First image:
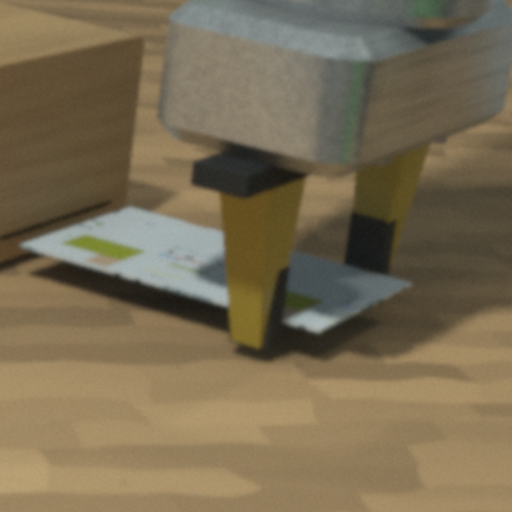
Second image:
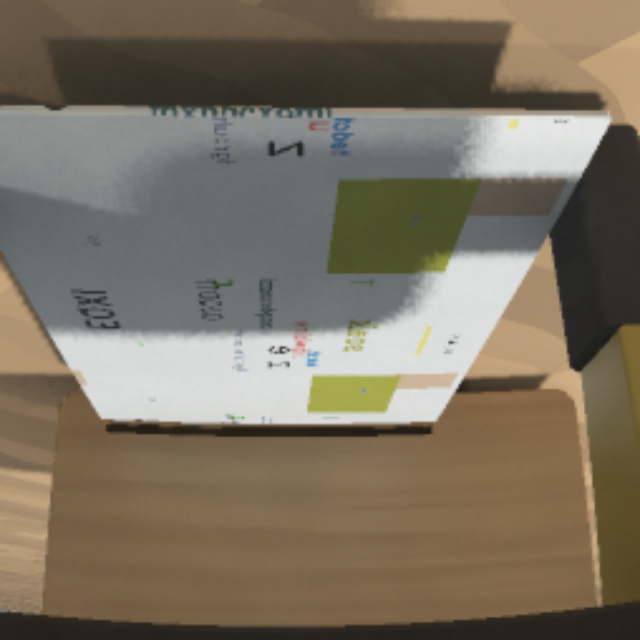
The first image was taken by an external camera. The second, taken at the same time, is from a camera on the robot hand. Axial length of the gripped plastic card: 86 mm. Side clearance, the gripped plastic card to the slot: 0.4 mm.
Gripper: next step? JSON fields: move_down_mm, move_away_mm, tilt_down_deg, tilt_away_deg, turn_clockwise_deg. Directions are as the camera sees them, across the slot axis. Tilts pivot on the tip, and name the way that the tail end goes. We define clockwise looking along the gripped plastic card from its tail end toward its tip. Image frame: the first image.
{"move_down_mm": -0.1, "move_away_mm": -0.1, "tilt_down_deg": 0, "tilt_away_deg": 0, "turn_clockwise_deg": 0}
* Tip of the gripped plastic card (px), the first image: (76, 226)
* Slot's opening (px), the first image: (57, 220)
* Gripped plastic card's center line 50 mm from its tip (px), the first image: (241, 271)
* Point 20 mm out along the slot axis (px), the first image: (121, 238)
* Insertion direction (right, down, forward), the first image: [-0.87, -0.24, 0.43]
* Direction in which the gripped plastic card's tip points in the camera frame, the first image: [-0.87, -0.24, 0.43]
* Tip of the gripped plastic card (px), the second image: (268, 421)
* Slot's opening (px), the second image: (269, 431)
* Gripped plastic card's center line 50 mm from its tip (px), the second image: (268, 300)
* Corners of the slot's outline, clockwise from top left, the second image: (109, 422), (428, 424), (429, 434), (108, 432)
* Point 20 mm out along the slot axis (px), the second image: (269, 396)
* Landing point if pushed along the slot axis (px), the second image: (268, 431)
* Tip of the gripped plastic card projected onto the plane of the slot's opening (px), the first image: (57, 220)
